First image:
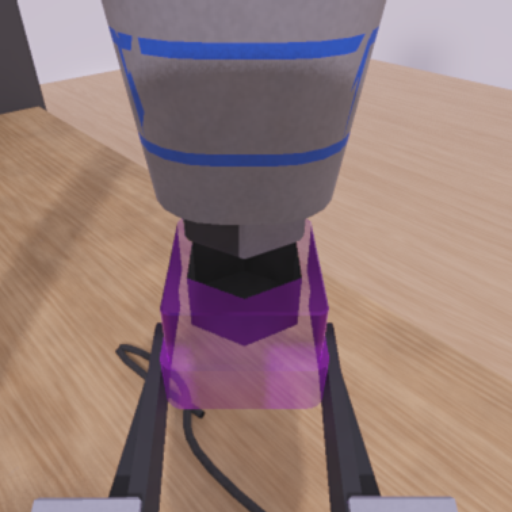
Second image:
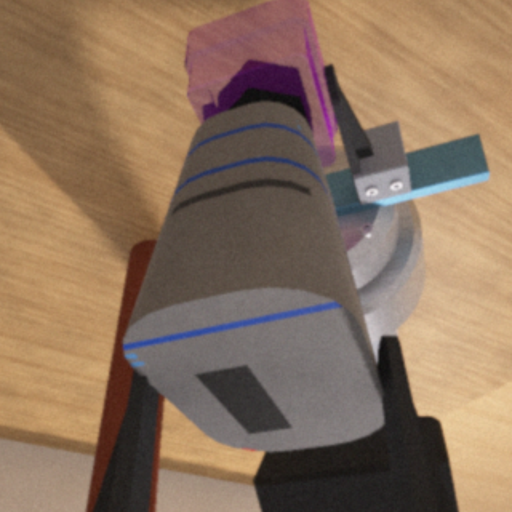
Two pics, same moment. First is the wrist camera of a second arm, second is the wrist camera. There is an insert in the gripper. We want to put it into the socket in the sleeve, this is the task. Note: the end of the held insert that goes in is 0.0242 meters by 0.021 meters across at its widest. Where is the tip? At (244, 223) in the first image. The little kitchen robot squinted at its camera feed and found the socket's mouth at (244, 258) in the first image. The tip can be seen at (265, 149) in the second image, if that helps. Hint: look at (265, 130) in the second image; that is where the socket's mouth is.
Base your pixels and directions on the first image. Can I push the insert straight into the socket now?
Yes. It's lined up and straight, so push it straight in.
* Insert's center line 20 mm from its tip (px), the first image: (244, 111)
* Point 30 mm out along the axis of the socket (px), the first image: (244, 96)
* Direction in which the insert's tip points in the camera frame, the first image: [0.00, 0.74, 0.68]
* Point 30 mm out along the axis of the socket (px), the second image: (267, 215)
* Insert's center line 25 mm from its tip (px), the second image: (267, 223)
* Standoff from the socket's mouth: 8 mm
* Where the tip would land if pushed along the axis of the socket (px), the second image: (265, 129)
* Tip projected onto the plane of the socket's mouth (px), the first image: (244, 257)
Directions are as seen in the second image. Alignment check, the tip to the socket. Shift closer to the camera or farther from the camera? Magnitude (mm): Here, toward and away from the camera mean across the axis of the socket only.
0 mm
